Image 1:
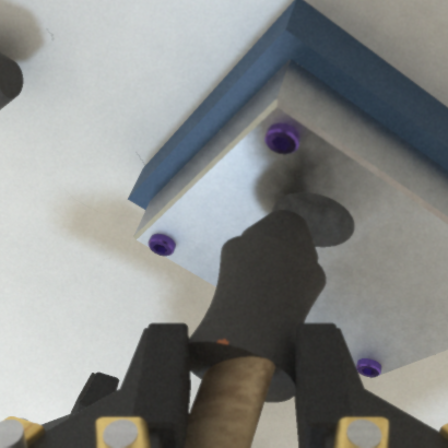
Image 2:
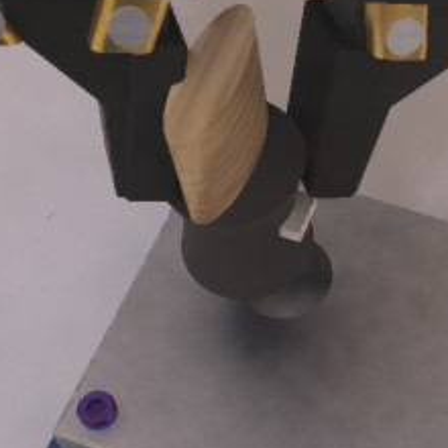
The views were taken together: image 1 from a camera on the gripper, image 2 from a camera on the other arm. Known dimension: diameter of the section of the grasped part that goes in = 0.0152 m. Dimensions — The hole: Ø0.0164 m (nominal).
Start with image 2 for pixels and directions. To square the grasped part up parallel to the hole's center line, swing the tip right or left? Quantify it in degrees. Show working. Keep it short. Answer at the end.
Tip at [254, 273]
30 mm back along its center line: [230, 166]
If it were straight, that would be at [239, 154]
The difference has a component of 10.1 px left
At about 7.5 px/mm, that's 10.1 / 7.5 = 1.3 mm
Its back end leans asin(1.3 / 30) = 2° that way, so its tip points right
Answer: Left, 2°
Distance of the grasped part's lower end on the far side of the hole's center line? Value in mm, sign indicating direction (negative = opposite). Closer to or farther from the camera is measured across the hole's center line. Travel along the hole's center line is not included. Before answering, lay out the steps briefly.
Image 2: tip at [254, 273], hole at [282, 273]
Image 1: tip at [287, 222], hole at [312, 220]
Let g be the gap along the axis, d the offset away from image 2's camera, and s the offset to the right in image 2
s ≈ -4.5 mm
In image 2 it looks 0.4 mm out along the axis: 0.53 g + 0.85 d + 0.02 s = 0.4
In image 1 it looks 1.6 mm out along the axis: 0.78 g - 0.62 d + 0.01 s = 1.6
Solving: g = 1.7 mm, d = -0.5 mm
Answer: -0.5
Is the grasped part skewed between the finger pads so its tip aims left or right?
Right
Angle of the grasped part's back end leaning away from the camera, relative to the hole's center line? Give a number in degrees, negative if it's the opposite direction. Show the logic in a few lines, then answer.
Tip at [254, 273]
30 mm back along its center line: [230, 166]
If it were straight, that would be at [239, 154]
The difference has a component of 10.5 px closer to the camera
At about 6.04 px/mm, that's 10.5 / 6.04 = 1.7 mm
Its back end leans asin(1.7 / 30) = 3° that way, so its tip points farther from the camera
Answer: -3
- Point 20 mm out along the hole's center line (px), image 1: [290, 307]
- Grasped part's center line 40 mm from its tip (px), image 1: [220, 421]
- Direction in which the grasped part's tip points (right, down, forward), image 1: [0.31, -0.73, 0.61]
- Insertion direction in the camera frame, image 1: [0.26, -0.71, 0.66]
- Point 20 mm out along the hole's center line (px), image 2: [277, 201]
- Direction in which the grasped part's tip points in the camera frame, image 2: [0.08, 0.36, 0.93]
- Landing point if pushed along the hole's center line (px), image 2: [255, 278]
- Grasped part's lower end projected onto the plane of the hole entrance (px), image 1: [289, 216]
